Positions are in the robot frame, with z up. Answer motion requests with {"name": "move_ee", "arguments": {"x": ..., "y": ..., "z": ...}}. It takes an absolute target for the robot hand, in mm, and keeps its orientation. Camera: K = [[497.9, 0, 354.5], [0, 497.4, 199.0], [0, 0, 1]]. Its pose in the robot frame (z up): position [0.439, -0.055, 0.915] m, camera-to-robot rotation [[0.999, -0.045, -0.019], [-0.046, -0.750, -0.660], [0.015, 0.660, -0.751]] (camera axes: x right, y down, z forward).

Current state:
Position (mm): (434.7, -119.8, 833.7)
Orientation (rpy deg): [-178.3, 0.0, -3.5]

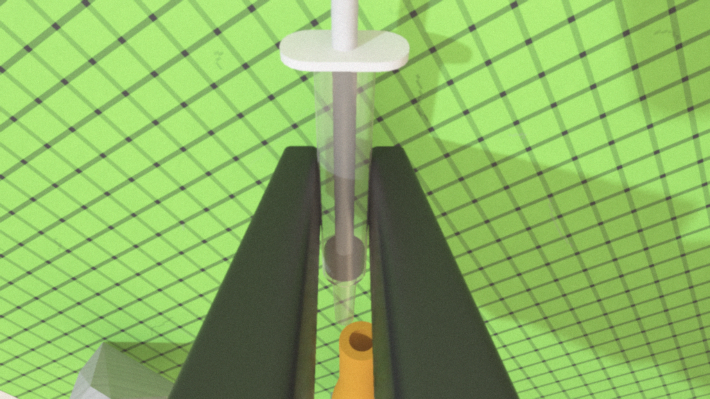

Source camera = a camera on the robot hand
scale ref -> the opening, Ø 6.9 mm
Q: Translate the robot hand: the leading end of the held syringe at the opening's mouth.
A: {"name": "move_ee", "arguments": {"x": 438.9, "y": -127.8, "z": 835.4}}
